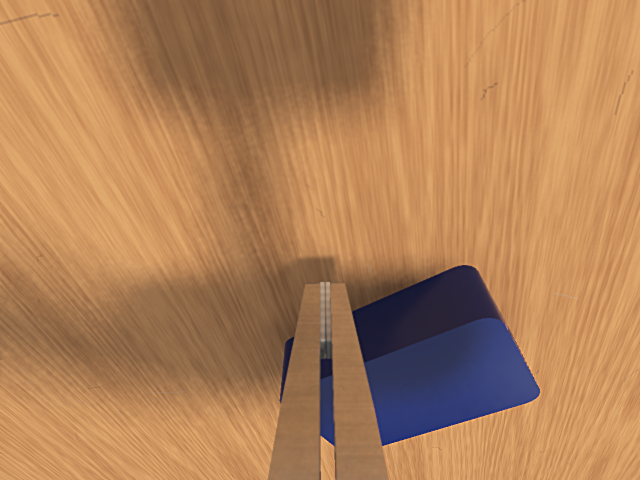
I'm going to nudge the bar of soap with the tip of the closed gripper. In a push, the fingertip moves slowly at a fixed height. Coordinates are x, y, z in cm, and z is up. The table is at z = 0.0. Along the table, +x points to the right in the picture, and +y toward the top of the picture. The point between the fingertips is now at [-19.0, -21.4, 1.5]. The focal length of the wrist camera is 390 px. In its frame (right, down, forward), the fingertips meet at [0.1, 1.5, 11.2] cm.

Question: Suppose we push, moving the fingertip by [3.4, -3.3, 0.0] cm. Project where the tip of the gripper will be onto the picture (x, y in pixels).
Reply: [424, 362]

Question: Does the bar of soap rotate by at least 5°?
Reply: Yes.

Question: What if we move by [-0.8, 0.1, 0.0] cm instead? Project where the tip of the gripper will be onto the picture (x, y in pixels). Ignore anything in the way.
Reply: [298, 286]

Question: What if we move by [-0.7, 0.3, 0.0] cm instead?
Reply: [299, 282]

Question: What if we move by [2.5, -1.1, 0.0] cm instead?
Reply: [406, 317]
